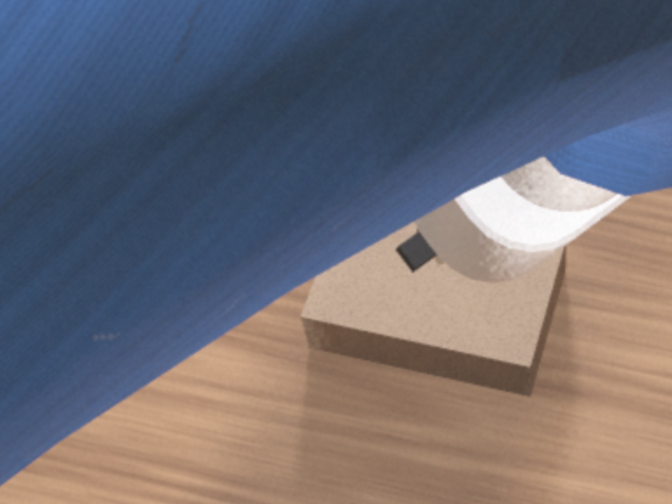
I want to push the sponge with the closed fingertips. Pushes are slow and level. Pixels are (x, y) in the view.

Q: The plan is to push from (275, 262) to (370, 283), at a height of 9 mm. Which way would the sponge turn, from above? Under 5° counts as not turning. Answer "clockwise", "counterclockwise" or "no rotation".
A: no rotation
